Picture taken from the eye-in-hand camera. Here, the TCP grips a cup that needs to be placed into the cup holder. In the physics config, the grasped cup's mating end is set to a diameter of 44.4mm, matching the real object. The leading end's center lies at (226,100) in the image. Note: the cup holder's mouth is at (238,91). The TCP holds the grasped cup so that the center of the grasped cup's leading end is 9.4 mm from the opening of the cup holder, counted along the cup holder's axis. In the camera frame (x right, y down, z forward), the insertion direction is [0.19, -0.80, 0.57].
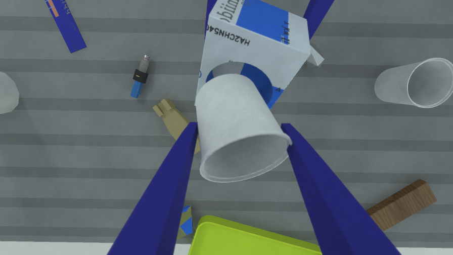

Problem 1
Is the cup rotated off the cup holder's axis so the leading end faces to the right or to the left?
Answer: left
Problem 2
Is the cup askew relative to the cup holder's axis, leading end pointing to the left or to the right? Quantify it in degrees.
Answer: 24 deg left
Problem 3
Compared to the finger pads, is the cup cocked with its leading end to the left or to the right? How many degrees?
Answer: 14 deg left
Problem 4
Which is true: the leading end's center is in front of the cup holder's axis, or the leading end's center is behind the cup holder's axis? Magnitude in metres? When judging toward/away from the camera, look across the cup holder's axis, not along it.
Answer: 0.0020 m behind
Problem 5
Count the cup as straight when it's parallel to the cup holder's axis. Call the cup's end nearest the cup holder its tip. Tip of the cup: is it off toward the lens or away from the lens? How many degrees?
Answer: Away from the lens, 6°
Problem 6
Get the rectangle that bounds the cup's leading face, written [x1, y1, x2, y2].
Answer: [195, 73, 256, 120]
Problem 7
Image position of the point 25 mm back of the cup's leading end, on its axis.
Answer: (235,127)
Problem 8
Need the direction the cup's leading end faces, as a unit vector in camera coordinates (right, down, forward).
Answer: [-0.23, -0.78, 0.58]
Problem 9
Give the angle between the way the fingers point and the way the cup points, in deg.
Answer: 23
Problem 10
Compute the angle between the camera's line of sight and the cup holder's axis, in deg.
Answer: 43
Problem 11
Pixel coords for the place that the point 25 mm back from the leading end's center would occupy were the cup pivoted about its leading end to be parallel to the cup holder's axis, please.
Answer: (218,128)
